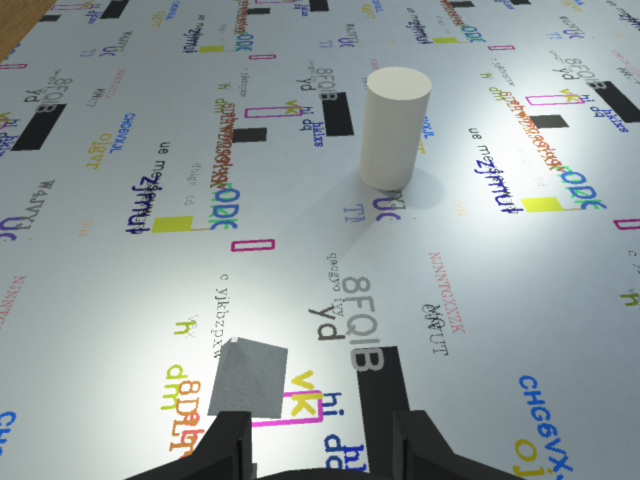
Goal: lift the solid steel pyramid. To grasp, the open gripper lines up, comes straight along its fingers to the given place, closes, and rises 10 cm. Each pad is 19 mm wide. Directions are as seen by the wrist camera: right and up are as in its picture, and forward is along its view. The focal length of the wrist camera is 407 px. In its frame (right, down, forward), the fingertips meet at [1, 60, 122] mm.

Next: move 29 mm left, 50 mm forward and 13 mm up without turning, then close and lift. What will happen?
It's held firmly, and lifts cleanly.

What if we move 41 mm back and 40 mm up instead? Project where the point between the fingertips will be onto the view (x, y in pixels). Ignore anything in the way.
[323, 340]

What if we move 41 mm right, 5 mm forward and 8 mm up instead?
[453, 408]

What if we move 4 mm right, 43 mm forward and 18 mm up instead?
[331, 343]

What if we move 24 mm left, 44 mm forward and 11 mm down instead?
[262, 413]

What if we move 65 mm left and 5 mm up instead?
[103, 424]

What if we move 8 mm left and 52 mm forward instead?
[302, 380]

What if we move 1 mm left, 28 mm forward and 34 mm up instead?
[320, 310]
